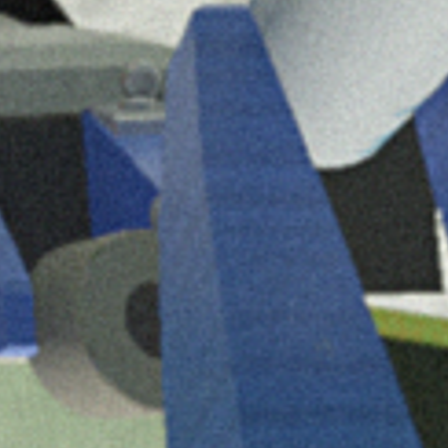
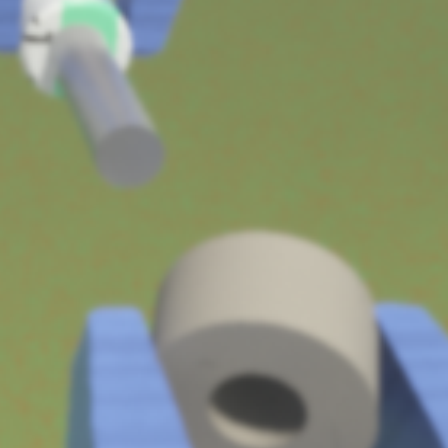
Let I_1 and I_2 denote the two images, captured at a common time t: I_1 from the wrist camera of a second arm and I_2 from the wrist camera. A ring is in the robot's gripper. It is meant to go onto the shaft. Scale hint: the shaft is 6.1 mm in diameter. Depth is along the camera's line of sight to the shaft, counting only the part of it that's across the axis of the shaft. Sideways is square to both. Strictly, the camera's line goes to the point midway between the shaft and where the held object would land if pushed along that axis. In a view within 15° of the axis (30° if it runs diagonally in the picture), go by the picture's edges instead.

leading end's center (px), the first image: (157,320)
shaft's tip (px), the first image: (191,223)
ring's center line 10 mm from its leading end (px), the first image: (97,329)
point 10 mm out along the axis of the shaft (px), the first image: (158,265)
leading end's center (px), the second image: (264,315)
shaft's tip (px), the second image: (129,156)
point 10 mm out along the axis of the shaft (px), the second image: (154,205)
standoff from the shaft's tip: 27 mm
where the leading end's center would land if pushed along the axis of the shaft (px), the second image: (179,164)
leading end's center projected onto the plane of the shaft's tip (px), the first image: (248,215)
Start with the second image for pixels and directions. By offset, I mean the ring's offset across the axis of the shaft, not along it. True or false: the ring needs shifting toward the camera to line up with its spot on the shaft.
True
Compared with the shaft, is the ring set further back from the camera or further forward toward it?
Further back
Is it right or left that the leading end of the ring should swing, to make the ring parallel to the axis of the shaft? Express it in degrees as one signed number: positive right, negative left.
-20
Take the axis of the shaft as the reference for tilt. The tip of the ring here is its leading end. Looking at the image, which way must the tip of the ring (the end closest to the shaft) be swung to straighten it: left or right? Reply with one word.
left
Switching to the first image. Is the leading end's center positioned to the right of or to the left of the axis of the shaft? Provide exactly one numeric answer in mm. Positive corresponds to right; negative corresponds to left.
+4
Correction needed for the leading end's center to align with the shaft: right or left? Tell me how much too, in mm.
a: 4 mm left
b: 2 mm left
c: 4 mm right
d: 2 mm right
a
